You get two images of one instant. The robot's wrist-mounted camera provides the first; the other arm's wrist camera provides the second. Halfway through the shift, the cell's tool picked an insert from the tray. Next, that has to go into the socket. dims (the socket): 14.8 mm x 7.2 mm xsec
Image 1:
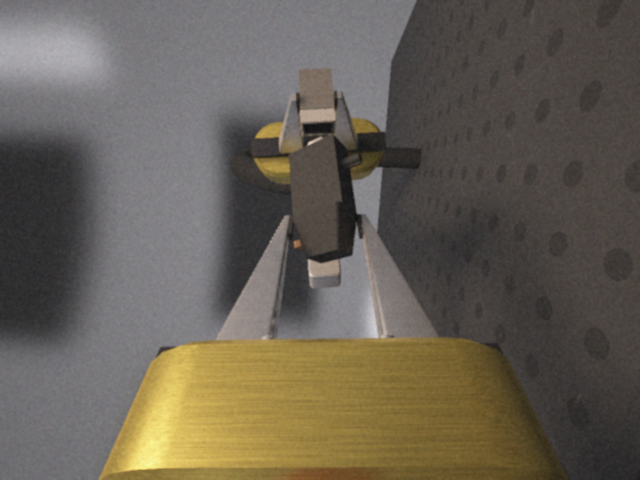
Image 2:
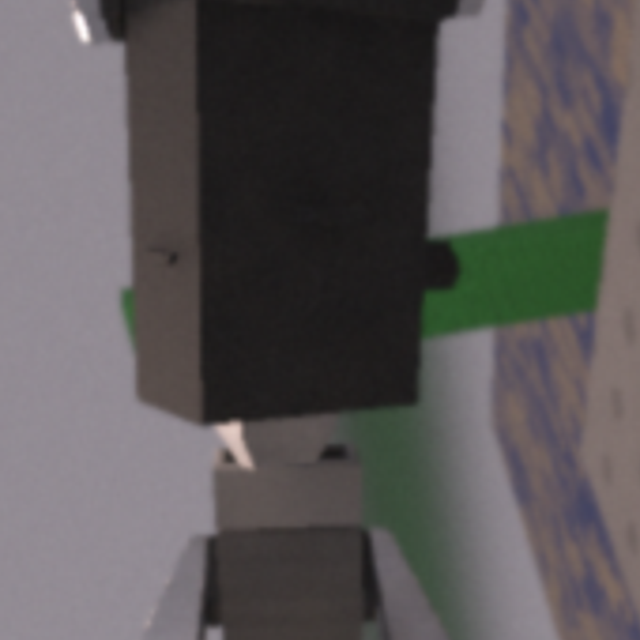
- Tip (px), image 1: x=316, y=141
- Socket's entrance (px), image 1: x=318, y=128
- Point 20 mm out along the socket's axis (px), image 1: x=319, y=159
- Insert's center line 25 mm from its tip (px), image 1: x=321, y=178
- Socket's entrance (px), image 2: x=285, y=453
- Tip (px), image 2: x=277, y=462
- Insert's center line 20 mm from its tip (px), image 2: x=279, y=292
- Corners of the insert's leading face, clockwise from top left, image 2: x=239, y=463, x=299, y=455, x=314, y=462, x=254, y=469
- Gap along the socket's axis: 1.1 mm
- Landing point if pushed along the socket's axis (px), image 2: x=277, y=471
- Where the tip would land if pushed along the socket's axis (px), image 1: x=316, y=139
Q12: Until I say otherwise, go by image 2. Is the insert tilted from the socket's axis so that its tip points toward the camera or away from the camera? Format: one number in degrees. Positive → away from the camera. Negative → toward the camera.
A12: 0
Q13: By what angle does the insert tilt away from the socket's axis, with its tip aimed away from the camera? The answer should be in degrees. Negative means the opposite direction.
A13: 0
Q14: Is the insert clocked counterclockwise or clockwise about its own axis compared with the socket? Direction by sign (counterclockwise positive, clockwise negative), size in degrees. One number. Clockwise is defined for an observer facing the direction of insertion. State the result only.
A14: 30
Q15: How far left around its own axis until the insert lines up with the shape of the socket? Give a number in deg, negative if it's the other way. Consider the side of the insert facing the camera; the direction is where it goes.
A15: 30
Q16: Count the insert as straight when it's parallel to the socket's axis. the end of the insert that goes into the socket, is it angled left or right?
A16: left
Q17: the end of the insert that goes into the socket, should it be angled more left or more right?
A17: right
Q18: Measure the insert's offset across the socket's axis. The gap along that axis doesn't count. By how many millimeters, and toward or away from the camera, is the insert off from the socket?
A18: 9.4 mm toward the camera.
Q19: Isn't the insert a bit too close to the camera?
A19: Yes
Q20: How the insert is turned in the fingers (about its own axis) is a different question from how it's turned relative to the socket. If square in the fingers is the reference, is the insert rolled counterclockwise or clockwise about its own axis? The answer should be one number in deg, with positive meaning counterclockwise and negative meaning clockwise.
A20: 30
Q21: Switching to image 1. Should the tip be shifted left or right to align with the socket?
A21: Right
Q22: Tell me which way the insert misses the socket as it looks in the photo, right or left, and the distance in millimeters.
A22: Left, 1.1 millimeters
